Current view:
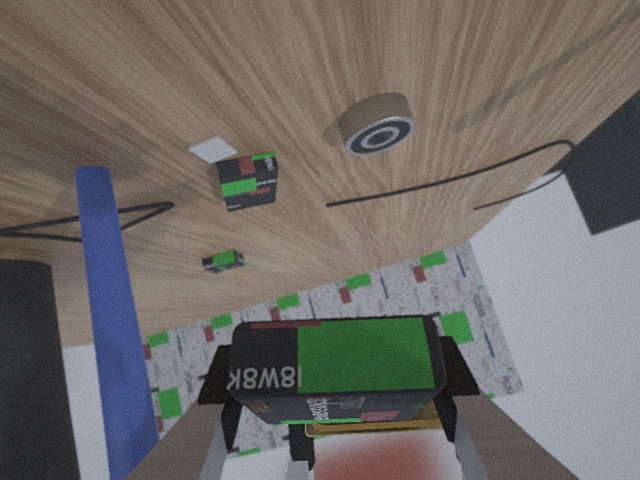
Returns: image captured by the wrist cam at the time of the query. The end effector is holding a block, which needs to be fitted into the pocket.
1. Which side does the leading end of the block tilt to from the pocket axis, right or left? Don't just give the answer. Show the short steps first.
Leading end at [336, 392]
30 mm back along its center line: [335, 361]
If it were straight, that would be at [318, 381]
The difference has a component of 17.1 px right
At about 5.23 px/mm, that's 17.1 / 5.23 = 3.3 mm
Its back end leans asin(3.3 / 30) = 6° that way, so its leading end points left
Answer: left

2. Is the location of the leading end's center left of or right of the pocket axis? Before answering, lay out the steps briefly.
Leading end at [336, 392], pocket at [376, 394]
Gap along the axis ≈ 22.5 mm
Pushed straight in, it lands at [345, 398]
Its miss has a component of 31.5 px left
Scale that way ≈ 3.27 px/mm
Offset = 31.5 / 3.27 = 9.6 mm
Answer: left

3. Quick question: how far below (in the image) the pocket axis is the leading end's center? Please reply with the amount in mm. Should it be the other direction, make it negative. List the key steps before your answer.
Leading end at [336, 392], pocket at [376, 394]
Gap along the axis ≈ 22.5 mm
Pushed straight in, it lands at [345, 398]
Its miss has a component of 2.8 px down in the image
Scale that way ≈ 3.52 px/mm
Offset = 2.8 / 3.52 = 0.8 mm
Answer: +0.8

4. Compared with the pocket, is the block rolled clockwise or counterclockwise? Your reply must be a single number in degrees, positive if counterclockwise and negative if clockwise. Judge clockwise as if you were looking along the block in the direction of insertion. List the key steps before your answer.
Across its leading end, its midline runs from [264, 395] to [409, 390]
Matched to the pocket, that would run from [264, 396] to [409, 389]
So it's rolled about 1° clockwise
Answer: -1

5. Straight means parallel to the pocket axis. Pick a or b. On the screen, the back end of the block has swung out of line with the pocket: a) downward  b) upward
b

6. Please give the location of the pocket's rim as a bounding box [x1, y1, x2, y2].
[311, 364, 447, 426]

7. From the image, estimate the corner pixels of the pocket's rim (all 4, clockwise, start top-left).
[311, 373], [438, 364], [447, 418], [314, 426]

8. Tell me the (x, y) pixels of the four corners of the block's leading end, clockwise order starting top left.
[265, 369], [405, 364], [413, 417], [263, 422]

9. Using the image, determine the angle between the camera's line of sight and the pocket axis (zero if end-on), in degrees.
4°
